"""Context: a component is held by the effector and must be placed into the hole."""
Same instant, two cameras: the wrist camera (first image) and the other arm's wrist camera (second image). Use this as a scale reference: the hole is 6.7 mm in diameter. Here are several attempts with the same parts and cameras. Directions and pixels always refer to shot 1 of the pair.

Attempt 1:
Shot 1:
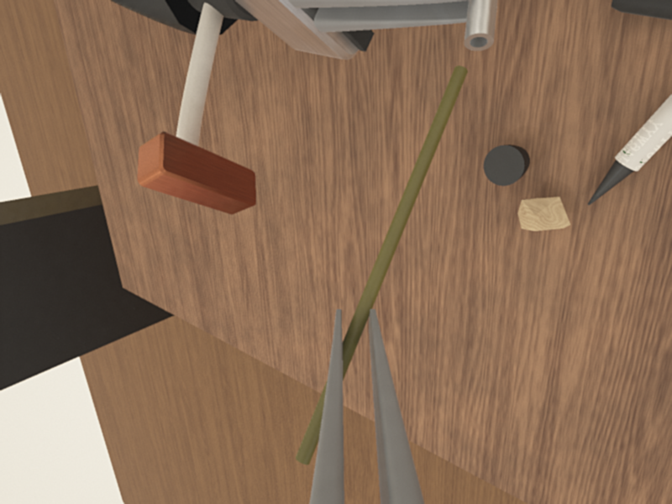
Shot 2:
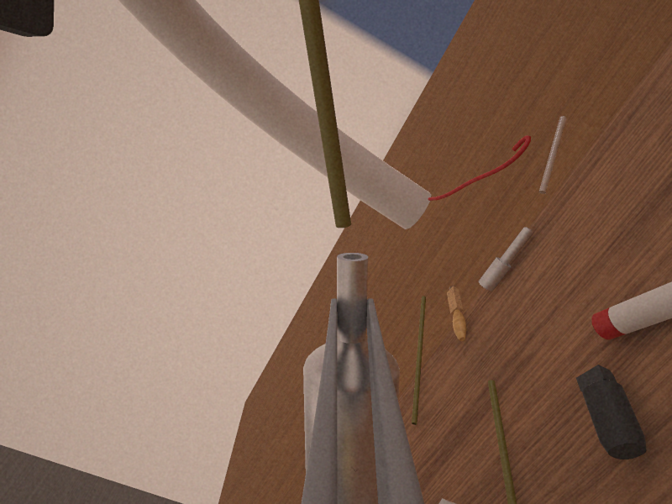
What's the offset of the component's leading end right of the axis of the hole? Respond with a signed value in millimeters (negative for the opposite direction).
-5.5

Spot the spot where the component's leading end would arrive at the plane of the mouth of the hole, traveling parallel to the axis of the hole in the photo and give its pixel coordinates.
(464, 40)

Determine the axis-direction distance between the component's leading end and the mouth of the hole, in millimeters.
12.5 mm

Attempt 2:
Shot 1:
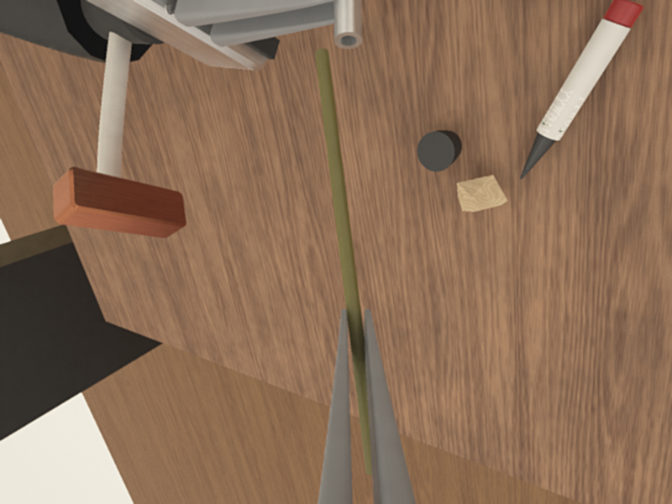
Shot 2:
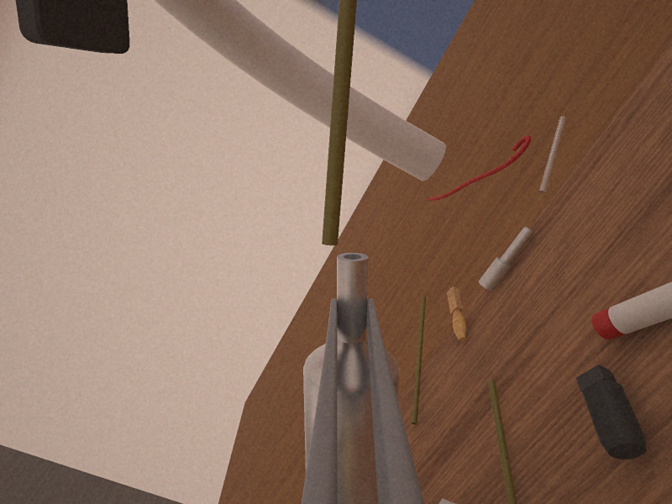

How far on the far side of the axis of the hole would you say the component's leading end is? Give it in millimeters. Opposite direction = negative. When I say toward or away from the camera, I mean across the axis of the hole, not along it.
-2.3

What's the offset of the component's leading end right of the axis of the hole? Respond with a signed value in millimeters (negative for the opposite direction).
-10.3

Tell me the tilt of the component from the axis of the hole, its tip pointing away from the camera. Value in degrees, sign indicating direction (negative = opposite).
-1

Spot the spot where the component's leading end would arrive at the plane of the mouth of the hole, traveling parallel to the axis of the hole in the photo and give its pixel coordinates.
(321, 37)

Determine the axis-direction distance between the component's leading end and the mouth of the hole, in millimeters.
6.4 mm

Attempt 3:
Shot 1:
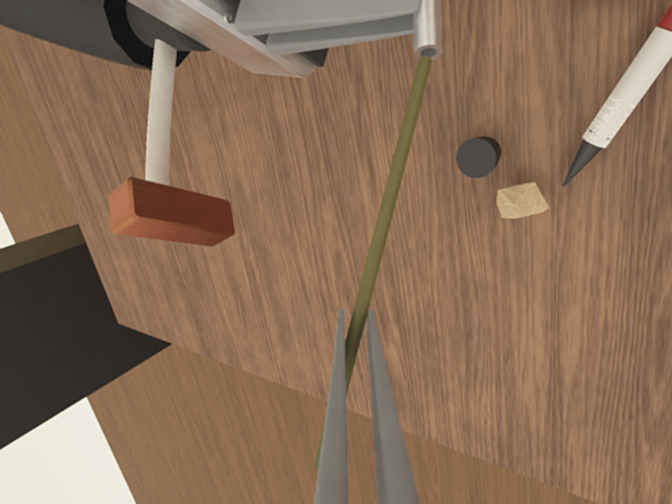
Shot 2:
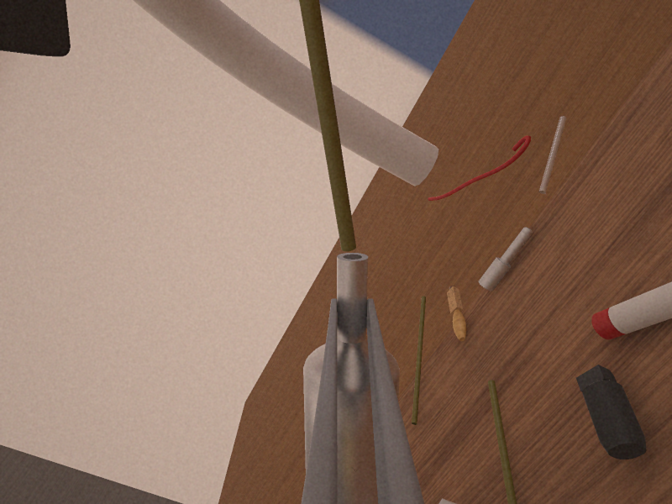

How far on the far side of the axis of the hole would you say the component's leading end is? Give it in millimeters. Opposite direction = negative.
-1.0

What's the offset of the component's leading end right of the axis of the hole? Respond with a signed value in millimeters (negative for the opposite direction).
-1.2

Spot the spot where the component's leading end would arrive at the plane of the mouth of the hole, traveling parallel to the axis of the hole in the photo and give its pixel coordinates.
(425, 52)

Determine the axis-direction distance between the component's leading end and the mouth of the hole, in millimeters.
3.5 mm

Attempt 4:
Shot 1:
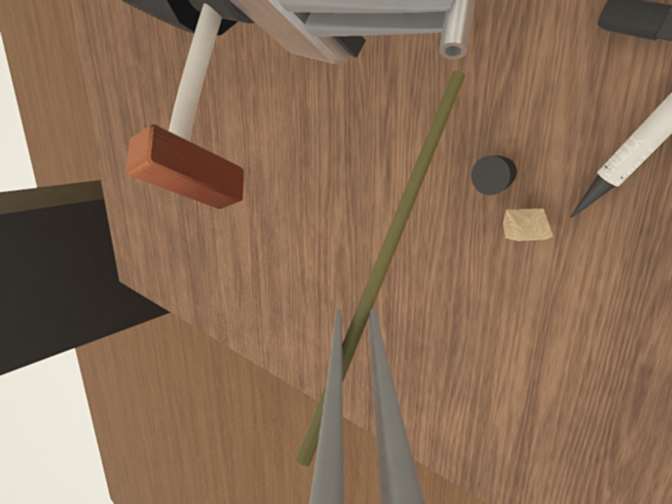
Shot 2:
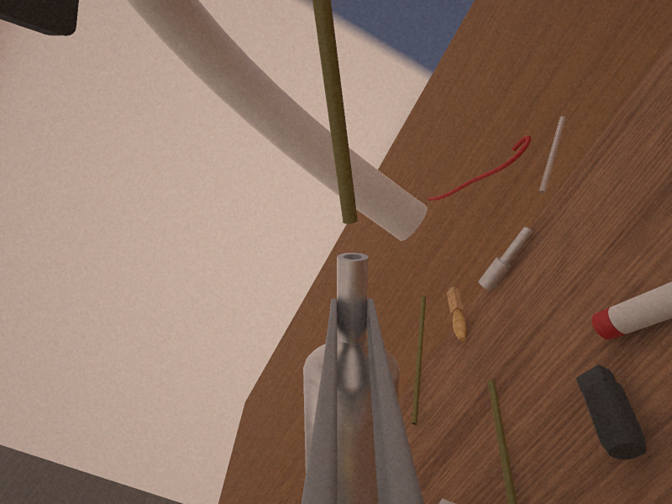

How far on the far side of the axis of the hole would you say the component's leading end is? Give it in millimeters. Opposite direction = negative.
-2.6

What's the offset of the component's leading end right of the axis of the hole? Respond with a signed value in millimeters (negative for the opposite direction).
3.6

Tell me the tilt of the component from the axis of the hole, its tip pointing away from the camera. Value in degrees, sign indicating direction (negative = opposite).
3

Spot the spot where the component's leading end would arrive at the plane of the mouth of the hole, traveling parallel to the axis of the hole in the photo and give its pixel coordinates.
(462, 47)

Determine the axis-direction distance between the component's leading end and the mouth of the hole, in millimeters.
11.9 mm
